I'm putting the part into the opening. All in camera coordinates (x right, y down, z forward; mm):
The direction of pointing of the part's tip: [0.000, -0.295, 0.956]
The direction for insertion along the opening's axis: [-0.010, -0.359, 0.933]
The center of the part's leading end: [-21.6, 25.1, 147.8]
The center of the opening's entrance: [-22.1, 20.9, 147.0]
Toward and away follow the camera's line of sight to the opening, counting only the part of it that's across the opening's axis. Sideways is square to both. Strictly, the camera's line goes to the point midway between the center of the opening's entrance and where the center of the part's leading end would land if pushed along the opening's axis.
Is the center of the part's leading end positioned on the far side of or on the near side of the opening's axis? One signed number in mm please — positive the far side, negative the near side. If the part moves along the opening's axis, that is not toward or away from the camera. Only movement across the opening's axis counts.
4
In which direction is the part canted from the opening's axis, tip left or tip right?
Right
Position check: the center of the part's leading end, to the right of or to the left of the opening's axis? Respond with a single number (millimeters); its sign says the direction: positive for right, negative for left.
2
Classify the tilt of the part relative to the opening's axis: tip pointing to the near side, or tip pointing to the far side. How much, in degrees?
Far side, 4 degrees
